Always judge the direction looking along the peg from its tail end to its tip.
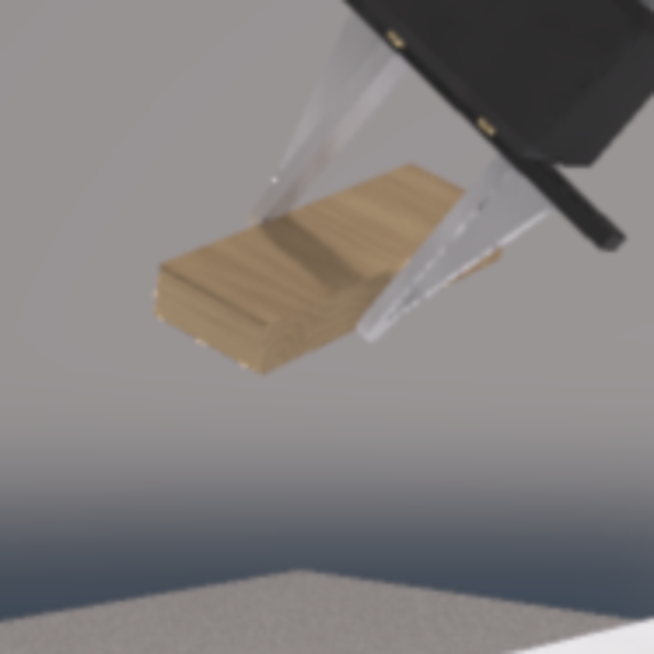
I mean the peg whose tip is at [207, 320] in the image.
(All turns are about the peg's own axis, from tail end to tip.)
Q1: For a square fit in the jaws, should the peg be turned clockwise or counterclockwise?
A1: Counterclockwise
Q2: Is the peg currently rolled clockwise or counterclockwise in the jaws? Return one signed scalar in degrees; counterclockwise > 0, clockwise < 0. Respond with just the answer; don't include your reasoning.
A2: -19.2
